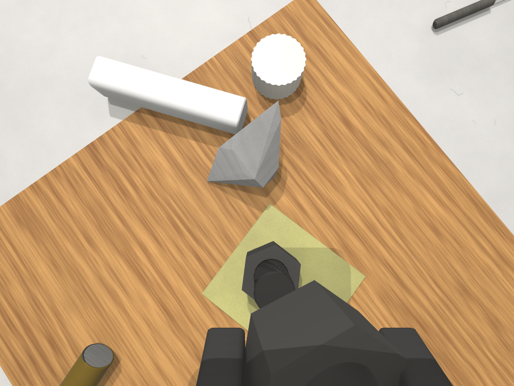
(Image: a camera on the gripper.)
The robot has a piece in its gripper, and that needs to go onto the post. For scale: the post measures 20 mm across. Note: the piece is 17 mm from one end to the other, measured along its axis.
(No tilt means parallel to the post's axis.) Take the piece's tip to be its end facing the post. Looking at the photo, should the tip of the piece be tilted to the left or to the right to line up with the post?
To the right.
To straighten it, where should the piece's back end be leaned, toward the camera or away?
It should be leaned toward the camera.
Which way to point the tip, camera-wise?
Away from the camera.
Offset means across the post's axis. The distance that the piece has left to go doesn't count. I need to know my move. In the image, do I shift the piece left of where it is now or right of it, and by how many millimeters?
Left of it, 4 mm
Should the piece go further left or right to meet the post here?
left
